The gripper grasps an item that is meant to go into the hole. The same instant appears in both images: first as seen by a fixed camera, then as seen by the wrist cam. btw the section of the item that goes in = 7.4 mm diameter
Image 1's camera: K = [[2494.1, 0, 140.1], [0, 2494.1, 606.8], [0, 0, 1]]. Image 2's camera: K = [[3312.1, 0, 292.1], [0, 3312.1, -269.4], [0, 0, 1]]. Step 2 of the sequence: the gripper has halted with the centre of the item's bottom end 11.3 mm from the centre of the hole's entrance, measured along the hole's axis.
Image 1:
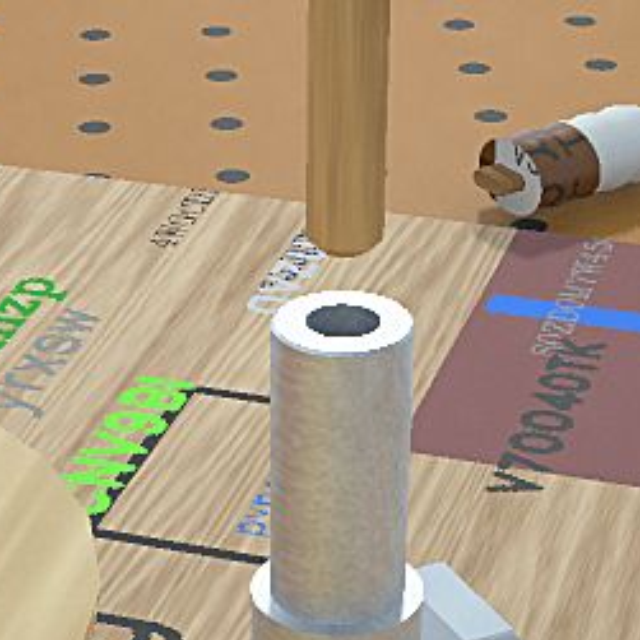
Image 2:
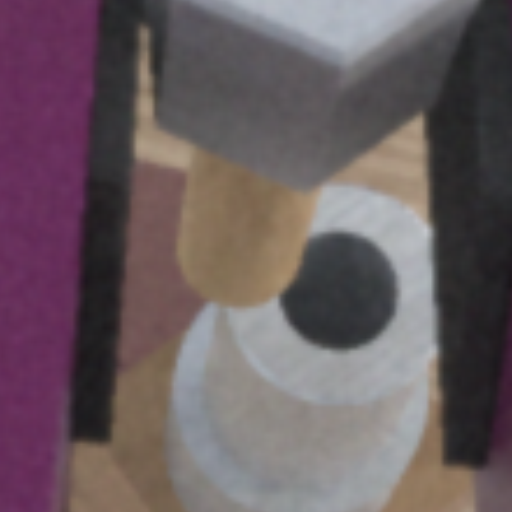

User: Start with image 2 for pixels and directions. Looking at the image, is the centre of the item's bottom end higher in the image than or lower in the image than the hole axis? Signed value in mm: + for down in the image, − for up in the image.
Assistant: 0.4

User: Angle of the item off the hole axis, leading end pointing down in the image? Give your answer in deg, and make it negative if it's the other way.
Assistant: 0
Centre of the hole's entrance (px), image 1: [343, 320]
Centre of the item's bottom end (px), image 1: [344, 246]
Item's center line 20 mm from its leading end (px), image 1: [348, 45]
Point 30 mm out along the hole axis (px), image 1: [349, 32]
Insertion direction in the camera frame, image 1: [0.02, 0.84, 0.54]
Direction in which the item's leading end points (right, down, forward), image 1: [0.03, 0.84, 0.54]
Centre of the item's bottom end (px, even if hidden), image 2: [238, 252]
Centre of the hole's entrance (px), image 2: [338, 290]
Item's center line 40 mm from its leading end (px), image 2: [283, 55]
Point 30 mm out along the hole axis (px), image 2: [384, 167]
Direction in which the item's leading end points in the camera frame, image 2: [-0.07, 0.39, 0.92]
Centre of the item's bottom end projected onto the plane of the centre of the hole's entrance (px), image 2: [227, 294]
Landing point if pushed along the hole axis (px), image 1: [342, 352]
